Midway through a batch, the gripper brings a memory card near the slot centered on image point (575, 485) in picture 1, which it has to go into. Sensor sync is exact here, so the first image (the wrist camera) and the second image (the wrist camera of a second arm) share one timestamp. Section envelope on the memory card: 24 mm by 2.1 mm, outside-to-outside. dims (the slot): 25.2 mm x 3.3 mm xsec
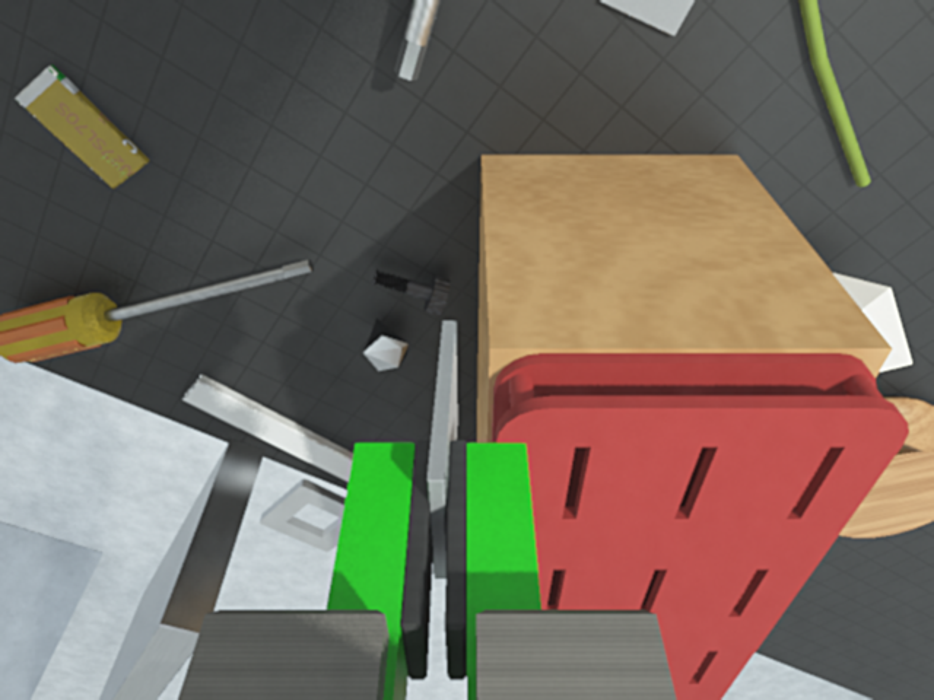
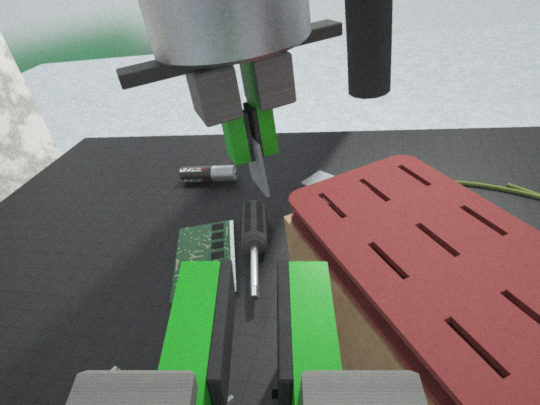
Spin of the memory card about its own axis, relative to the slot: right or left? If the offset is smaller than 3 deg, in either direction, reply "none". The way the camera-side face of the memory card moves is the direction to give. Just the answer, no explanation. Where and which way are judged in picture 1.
none
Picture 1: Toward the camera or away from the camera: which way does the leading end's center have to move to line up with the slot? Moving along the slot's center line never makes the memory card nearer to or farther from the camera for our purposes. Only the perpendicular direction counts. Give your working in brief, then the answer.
Picture 1: leading end at [450, 374], slot at [575, 485]
Picture 2: leading end at [260, 187], slot at [331, 204]
Let g be the gap along the axis, d the offset away from picture 1's camera, and s the offset to the right in picture 1
s ≈ -22.2 mm
In picture 1 it looks -21.6 mm out along the axis: 0.81 g + 0.58 d + 0.06 s = -21.6
In picture 2 it looks 12.4 mm out along the axis: 0.81 g - 0.48 d + 0.32 s = 12.4
Solving: g = 1.8 mm, d = -37.5 mm
=> Away
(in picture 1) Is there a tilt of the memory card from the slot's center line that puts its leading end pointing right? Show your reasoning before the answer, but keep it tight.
Leading end at [450, 374]
30 mm back along its center line: [439, 522]
If it were straight, that would be at [446, 522]
The difference has a component of 6.9 px left
At about 7.16 px/mm, that's 6.9 / 7.16 = 1.0 mm
Its tail end leans asin(1.0 / 30) = 2° that way, so its leading end points right
=> Yes
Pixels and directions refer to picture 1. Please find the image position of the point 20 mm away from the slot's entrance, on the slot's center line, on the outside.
[589, 571]
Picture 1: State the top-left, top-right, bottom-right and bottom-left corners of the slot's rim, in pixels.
[574, 447], [591, 447], [576, 518], [562, 518]
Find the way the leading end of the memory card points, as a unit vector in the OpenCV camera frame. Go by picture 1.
[0.03, -0.66, 0.75]
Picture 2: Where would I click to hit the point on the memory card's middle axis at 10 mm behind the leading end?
[257, 172]
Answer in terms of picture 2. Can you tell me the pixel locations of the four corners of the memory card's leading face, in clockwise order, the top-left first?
[251, 178], [255, 177], [270, 196], [266, 198]
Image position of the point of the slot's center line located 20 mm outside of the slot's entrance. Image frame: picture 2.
[329, 171]
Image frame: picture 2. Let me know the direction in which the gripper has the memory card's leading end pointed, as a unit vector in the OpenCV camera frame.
[0.16, 0.81, 0.57]
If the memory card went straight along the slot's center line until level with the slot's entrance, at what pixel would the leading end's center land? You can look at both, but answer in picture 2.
[261, 190]
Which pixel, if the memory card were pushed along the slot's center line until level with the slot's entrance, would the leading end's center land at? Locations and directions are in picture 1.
[451, 366]
